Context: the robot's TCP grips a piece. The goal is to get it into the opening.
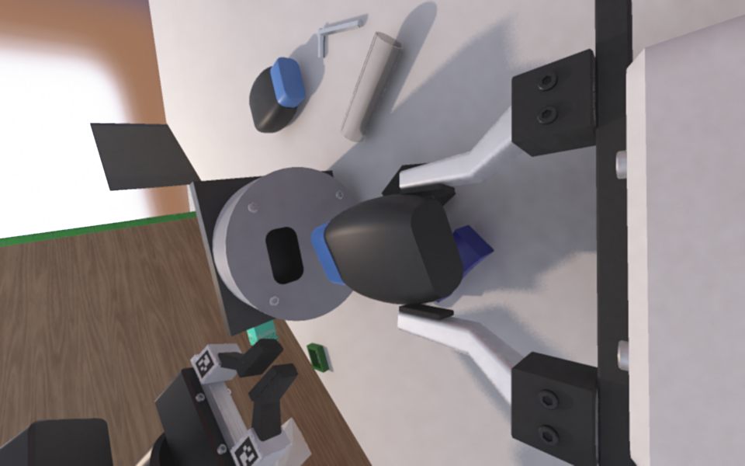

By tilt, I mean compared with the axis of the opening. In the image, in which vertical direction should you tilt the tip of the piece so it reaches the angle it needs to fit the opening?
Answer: Up
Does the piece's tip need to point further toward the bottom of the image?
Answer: No
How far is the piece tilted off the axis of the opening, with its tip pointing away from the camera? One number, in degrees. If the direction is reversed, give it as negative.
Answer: 1
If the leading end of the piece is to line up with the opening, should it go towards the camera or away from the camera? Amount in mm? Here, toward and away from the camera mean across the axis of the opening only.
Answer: 12.1 mm towards
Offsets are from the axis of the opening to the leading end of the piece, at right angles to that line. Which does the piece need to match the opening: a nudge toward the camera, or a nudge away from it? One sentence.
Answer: It needs a nudge toward the camera.
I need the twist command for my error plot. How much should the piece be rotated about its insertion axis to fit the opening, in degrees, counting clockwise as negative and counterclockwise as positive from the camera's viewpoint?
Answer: -13°
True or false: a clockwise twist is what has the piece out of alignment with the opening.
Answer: False
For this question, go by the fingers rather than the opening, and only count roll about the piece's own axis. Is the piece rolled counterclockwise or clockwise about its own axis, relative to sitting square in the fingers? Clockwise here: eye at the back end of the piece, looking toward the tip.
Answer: Counterclockwise
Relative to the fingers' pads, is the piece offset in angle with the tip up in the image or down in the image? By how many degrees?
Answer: 3° down
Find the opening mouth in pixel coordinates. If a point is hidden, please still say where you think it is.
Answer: (285, 255)
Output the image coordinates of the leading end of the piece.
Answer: (332, 252)
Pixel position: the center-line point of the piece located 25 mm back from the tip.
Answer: (361, 251)
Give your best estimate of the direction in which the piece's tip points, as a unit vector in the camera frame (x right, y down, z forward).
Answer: [-0.63, 0.07, 0.78]
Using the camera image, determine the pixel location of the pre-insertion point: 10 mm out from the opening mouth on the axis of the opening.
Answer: (293, 256)
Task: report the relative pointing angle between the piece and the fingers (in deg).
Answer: 8
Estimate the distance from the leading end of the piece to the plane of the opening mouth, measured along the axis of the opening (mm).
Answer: 30.0
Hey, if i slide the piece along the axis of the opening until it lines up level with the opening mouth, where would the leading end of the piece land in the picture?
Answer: (305, 251)
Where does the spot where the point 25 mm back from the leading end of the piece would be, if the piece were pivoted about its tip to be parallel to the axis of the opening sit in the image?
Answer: (362, 254)
